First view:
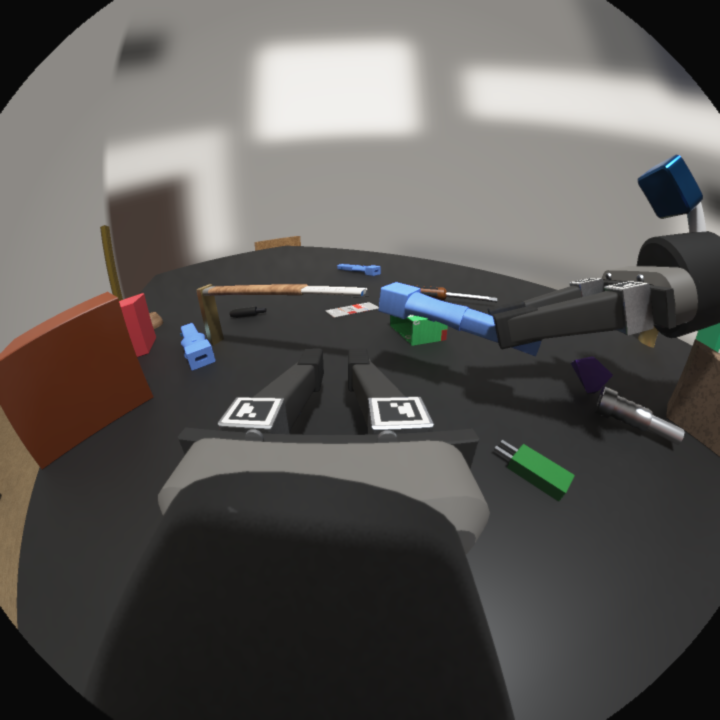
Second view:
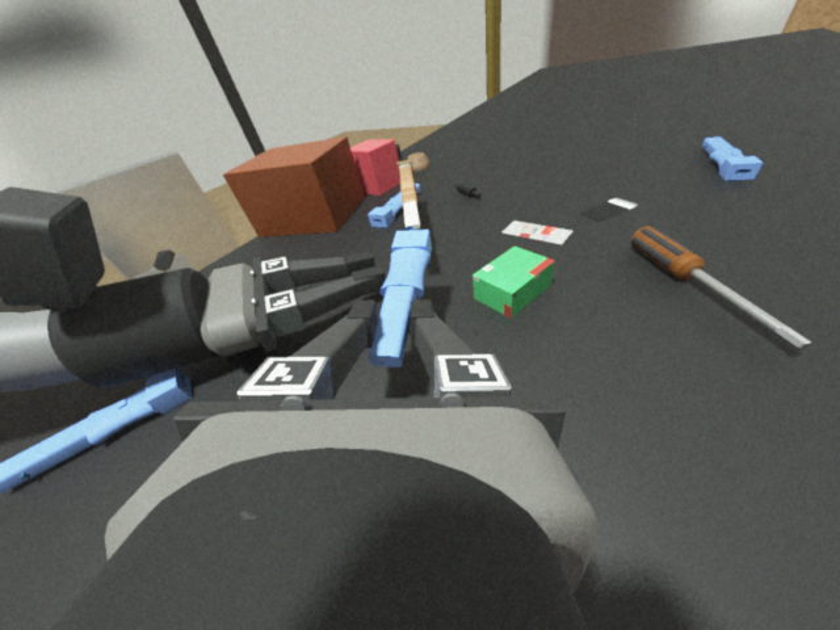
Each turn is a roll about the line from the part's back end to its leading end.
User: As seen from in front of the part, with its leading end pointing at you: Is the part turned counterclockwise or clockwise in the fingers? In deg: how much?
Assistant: clockwise, 9°
